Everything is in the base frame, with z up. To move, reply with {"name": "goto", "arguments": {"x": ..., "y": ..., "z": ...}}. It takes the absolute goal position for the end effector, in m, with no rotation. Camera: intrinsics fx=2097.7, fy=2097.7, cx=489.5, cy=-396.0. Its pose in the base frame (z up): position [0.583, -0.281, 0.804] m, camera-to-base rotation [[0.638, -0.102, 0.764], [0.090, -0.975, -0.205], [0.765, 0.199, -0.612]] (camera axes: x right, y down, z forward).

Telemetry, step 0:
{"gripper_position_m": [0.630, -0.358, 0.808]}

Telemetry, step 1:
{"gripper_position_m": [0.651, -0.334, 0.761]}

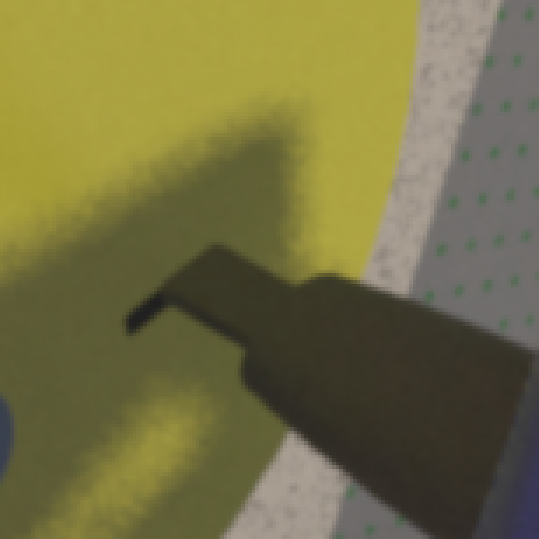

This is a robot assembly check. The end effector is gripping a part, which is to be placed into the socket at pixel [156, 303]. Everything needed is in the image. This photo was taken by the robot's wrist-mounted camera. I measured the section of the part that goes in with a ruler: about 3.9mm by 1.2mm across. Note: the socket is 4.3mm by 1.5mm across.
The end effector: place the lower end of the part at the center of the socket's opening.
{"name": "goto", "arguments": {"x": 0.654, "y": -0.339, "z": 0.756}}
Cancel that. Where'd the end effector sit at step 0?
[0.630, -0.358, 0.808]
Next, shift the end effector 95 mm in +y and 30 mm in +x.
{"name": "goto", "arguments": {"x": 0.681, "y": -0.239, "z": 0.761}}
